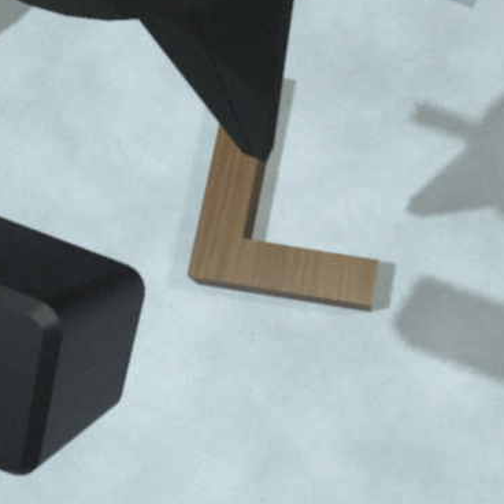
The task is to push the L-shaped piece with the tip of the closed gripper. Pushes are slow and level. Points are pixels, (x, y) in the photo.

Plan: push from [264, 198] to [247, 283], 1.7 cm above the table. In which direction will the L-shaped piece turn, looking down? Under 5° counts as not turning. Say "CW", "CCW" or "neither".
neither
